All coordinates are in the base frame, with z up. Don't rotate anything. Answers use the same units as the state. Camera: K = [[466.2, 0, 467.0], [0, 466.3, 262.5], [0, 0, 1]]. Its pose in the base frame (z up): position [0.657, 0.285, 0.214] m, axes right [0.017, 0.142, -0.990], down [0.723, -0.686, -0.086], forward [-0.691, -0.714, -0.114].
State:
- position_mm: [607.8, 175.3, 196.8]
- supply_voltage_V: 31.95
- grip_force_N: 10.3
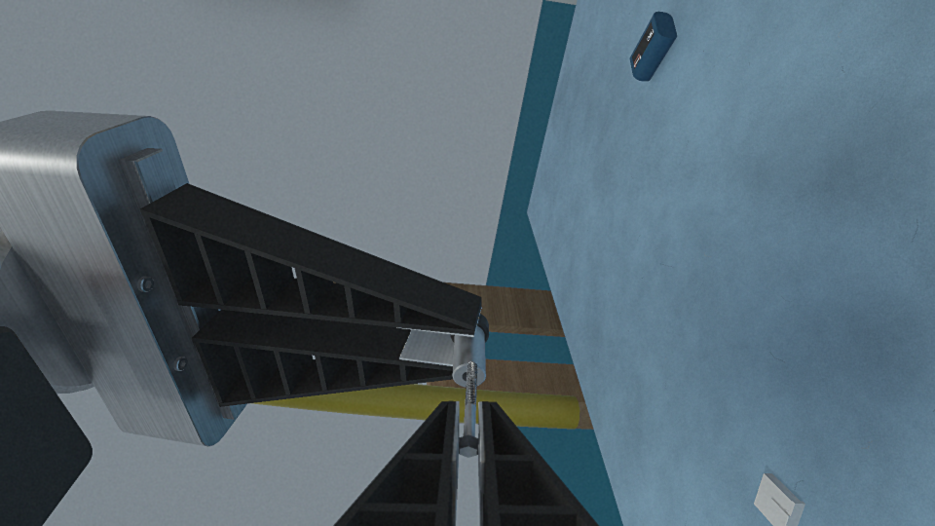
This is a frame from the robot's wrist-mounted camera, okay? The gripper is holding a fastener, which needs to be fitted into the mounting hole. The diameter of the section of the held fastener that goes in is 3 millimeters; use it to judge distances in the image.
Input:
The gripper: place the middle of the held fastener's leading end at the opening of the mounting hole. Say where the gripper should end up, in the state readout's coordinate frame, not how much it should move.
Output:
[608.4, 169.7, 197.0]
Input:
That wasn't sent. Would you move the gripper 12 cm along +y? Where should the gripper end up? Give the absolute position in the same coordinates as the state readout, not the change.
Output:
[607.8, 295.3, 196.8]
